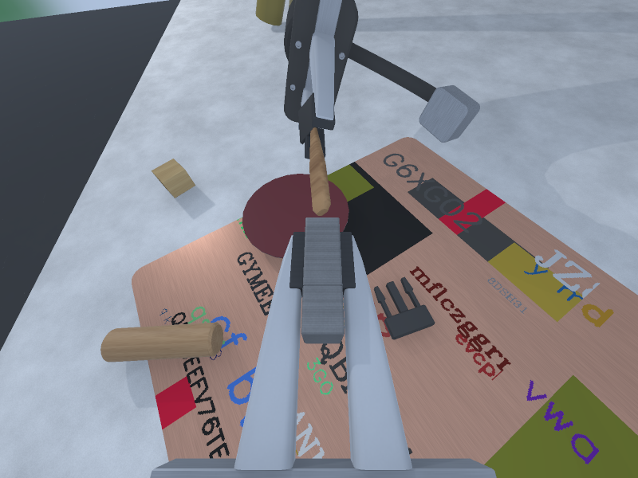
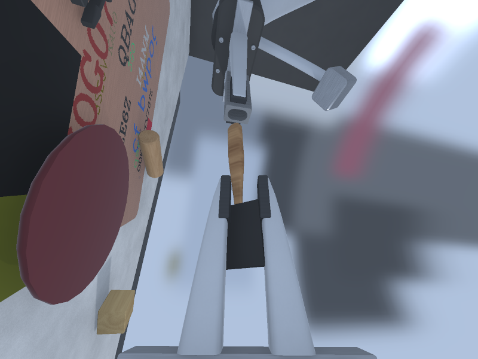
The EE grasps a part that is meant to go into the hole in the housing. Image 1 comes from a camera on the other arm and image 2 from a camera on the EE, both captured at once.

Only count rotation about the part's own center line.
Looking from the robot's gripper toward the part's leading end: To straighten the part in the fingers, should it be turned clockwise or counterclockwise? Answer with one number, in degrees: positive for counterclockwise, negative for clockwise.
-26.9
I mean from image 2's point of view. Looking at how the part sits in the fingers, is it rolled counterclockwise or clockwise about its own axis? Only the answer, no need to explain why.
Counterclockwise
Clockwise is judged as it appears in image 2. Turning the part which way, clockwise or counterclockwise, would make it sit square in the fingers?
Clockwise
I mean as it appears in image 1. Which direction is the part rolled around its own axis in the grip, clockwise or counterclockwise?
Clockwise
